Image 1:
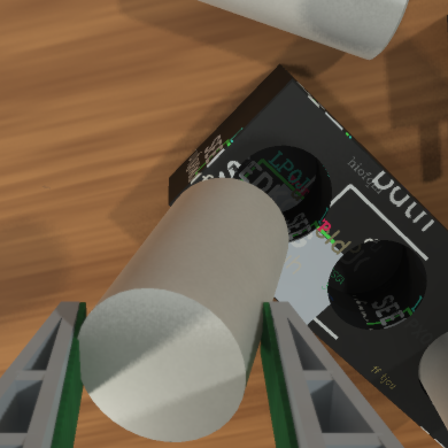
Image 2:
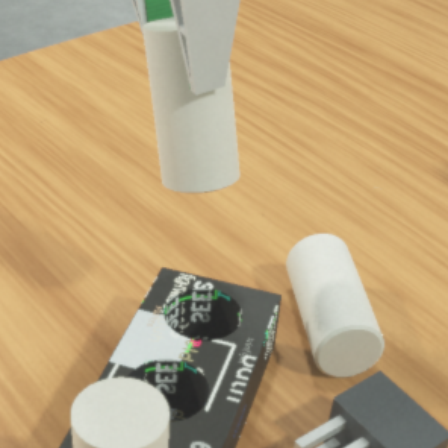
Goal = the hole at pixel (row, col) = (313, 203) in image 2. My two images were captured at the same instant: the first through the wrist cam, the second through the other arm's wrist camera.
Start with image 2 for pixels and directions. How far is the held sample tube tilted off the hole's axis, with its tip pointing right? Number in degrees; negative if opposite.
+8

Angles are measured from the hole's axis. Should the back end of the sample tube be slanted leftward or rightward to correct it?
It should be slanted rightward.

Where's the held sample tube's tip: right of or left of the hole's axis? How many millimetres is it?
left, 3.2 mm

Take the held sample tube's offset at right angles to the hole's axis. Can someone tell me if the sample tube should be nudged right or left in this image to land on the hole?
It should be nudged right.

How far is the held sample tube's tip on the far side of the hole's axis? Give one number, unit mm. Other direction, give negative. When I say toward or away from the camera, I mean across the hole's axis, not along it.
+18.9

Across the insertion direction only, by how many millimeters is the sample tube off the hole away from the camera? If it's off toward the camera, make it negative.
+18.9 mm

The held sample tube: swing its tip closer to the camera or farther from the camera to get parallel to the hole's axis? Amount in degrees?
farther, 12°

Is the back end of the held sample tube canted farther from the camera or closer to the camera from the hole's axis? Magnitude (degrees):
farther, 12°

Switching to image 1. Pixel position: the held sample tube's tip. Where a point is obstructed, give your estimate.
(227, 235)

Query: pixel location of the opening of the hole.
(280, 195)

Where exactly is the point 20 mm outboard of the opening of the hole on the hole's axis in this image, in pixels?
(290, 220)

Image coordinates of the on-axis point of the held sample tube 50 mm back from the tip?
(170, 345)

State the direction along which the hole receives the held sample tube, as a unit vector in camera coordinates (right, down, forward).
[0.00, -0.35, 0.94]

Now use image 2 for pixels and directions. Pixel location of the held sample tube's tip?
(201, 180)

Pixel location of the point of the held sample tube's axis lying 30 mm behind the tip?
(192, 99)

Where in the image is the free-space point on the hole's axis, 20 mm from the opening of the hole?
(205, 271)

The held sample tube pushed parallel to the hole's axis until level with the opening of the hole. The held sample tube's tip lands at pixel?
(196, 280)

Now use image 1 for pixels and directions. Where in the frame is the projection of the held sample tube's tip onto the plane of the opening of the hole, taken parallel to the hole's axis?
(216, 175)
